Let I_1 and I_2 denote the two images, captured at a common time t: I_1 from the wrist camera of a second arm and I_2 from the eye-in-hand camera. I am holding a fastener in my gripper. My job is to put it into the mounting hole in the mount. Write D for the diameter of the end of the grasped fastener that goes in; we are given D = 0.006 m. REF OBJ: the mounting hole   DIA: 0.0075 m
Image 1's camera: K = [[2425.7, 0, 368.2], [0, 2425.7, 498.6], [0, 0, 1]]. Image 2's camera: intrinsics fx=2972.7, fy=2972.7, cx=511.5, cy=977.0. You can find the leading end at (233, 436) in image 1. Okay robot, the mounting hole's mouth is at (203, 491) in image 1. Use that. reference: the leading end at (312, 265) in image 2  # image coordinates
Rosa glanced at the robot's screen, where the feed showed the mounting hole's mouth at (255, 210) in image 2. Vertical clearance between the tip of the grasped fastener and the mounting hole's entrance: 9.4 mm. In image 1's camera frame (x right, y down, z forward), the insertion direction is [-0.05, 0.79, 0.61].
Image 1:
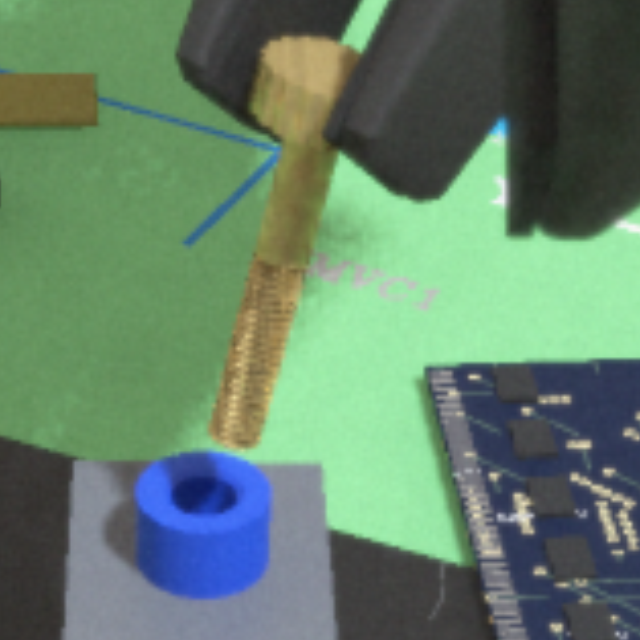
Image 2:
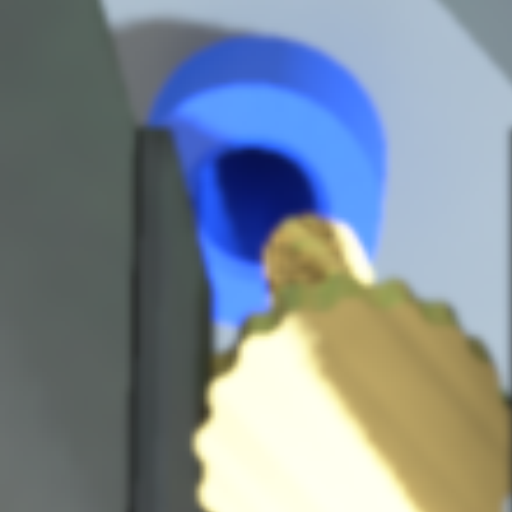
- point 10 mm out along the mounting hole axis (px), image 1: (204, 418)
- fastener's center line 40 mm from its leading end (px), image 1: (321, 108)
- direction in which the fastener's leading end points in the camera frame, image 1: [-0.25, 0.81, 0.53]
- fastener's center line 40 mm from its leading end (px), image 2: (355, 436)
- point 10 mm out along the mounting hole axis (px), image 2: (242, 272)
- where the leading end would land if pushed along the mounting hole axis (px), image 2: (321, 206)
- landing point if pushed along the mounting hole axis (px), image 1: (232, 504)
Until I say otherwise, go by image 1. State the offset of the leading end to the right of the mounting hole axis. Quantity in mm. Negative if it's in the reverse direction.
3.2
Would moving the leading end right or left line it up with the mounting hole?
left
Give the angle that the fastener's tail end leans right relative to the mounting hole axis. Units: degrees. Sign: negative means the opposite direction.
11
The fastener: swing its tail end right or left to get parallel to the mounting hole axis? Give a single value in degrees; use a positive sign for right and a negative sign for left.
-11
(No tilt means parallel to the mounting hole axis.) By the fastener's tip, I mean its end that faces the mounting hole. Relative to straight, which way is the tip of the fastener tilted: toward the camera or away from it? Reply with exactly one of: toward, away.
toward
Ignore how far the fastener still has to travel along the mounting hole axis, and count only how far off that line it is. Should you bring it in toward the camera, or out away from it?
Out away from it
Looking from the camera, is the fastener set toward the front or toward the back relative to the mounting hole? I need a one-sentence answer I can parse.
It is set toward the front.
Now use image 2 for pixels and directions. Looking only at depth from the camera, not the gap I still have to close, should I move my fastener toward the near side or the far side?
Toward the far side.
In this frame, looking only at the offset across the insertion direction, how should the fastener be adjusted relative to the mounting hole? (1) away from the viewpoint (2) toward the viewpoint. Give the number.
1
